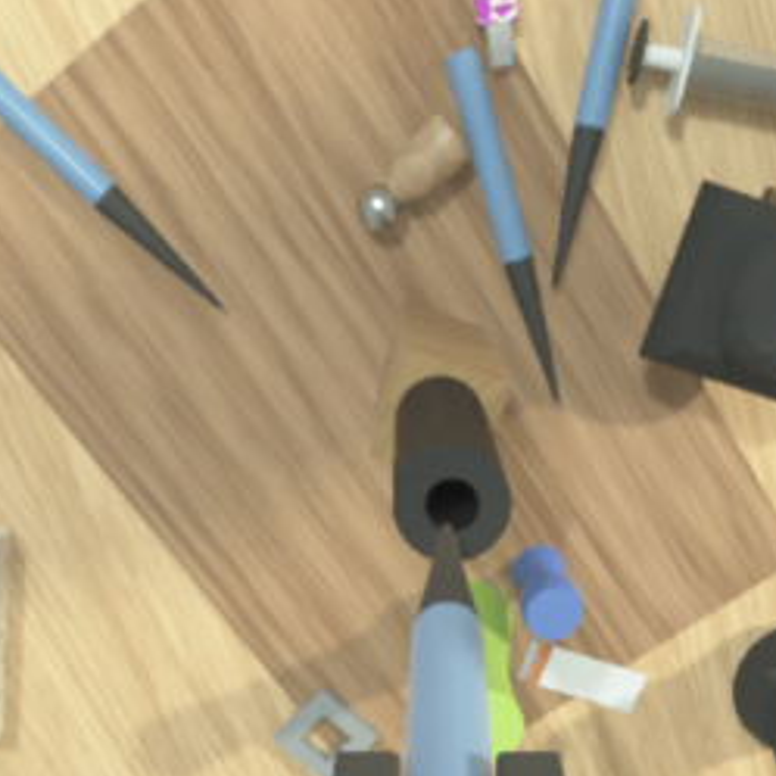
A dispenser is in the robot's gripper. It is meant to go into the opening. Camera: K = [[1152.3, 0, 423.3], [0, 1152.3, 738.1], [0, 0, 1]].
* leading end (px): (446, 529)
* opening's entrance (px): (452, 505)
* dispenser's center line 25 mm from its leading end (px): (447, 573)
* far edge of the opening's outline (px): (455, 532)
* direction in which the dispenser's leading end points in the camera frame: [0.02, -0.48, 0.88]
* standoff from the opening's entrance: 11.2 mm
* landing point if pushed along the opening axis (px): (445, 514)
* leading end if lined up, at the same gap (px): (454, 520)
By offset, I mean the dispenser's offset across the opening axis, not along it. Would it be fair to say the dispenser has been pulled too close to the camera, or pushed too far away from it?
pushed
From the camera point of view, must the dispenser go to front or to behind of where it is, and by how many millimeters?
To front, 1.6 mm
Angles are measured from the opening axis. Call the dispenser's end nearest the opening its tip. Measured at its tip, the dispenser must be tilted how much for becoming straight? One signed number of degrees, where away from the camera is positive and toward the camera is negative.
+2.0°
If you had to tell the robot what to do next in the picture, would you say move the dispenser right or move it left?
I'd say move it right.
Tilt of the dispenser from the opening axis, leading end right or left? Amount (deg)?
2.1 degrees right
